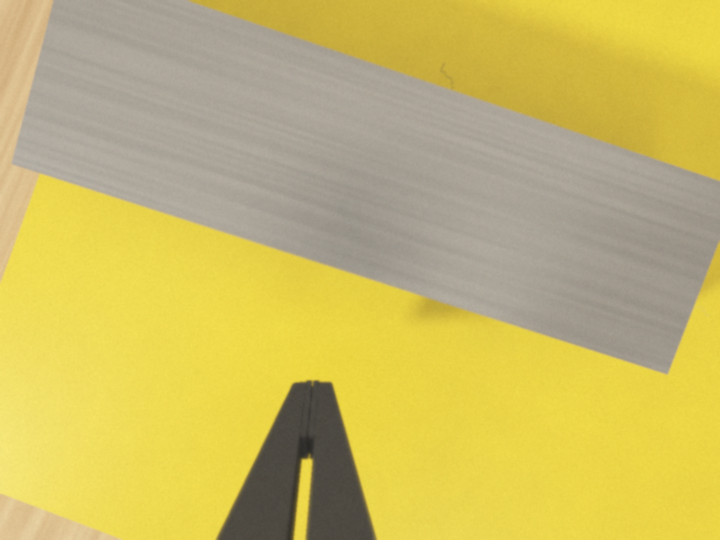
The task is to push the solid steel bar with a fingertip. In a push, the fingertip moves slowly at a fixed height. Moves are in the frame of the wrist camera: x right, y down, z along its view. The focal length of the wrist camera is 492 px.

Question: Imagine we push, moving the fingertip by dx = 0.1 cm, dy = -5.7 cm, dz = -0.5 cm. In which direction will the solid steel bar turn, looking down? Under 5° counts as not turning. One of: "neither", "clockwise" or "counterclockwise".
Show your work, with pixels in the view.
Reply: The push goes from (313, 390) to (316, 140).
In the view, it goes mostly up.
The center of mass is at (376, 181).
The push's line passes left of the center of mass.
Pushing up, left of the center of mass, turns it clockwise.
Answer: clockwise
